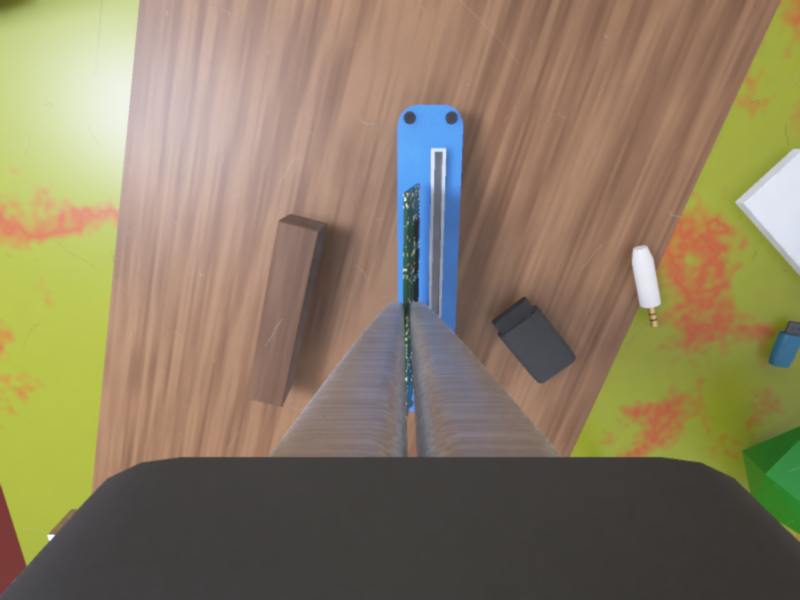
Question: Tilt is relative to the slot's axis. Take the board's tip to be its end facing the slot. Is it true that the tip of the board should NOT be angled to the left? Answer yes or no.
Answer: no
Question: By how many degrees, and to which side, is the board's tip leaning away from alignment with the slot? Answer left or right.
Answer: 8 degrees, right
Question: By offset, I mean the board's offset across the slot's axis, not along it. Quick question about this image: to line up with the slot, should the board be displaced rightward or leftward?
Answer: It should be displaced rightward.
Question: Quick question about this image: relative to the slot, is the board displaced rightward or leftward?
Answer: It's displaced leftward.
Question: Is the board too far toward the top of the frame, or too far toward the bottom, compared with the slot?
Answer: Too far toward the bottom
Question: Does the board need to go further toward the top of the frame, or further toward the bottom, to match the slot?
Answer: Further toward the top
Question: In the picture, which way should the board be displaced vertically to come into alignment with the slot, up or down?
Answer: Up
